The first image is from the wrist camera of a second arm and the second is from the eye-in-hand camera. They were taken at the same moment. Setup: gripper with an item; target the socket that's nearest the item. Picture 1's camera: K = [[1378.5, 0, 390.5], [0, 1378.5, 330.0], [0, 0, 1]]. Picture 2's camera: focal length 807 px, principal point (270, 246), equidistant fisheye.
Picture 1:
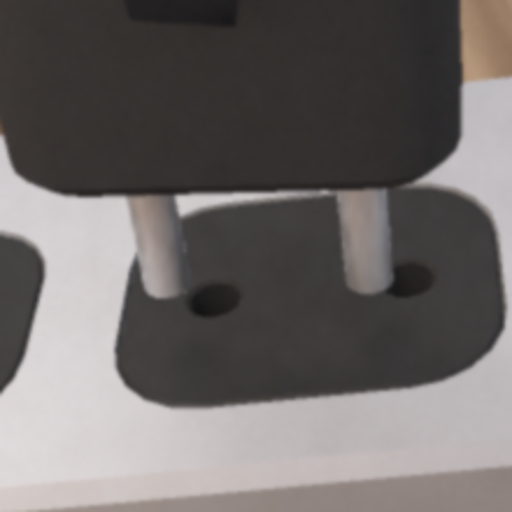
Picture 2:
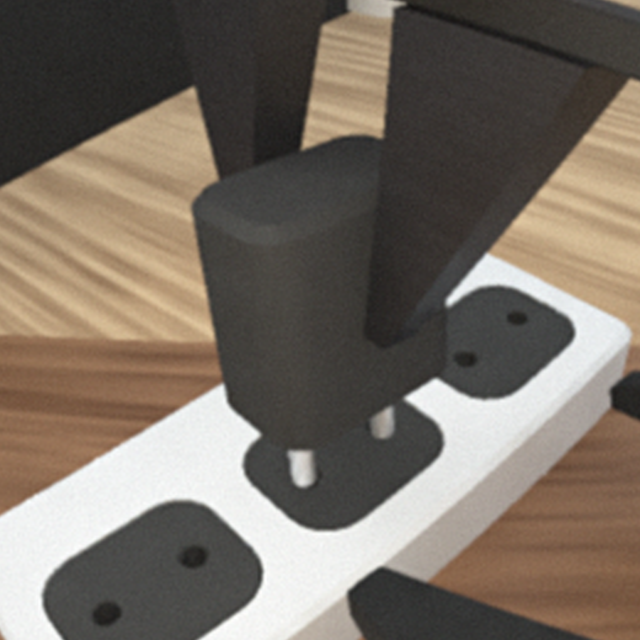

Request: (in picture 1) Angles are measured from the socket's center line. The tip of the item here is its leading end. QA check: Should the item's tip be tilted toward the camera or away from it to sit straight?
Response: The tip should be tilted 5° away from the camera.
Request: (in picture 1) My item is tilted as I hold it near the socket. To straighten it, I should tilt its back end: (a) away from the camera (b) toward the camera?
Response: b
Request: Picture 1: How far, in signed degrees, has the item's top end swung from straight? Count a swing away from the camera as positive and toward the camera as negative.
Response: +5°
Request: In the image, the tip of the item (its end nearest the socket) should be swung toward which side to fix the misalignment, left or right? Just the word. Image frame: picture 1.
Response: right
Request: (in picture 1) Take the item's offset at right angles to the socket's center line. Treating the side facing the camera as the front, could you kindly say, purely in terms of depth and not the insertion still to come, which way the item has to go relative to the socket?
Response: Toward the back
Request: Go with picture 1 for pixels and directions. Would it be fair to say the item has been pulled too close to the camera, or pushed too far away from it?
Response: pulled
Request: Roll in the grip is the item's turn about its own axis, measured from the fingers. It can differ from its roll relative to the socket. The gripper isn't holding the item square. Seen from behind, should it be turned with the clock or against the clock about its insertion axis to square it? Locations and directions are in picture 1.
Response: It should be turned against the clock.
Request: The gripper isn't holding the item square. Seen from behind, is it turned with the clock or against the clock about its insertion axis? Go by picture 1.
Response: It's turned with the clock.
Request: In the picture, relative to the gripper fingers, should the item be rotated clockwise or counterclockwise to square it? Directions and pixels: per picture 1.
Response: It should be rotated counterclockwise.
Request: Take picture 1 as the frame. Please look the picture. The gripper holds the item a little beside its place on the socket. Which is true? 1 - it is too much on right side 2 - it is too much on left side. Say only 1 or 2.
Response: 2
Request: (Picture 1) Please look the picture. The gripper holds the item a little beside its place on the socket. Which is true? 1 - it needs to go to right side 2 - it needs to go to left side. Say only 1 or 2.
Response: 1
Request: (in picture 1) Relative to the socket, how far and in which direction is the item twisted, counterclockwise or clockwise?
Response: It's twisted 3° clockwise.
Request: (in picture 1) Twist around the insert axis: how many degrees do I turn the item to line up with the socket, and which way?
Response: 3°, counterclockwise
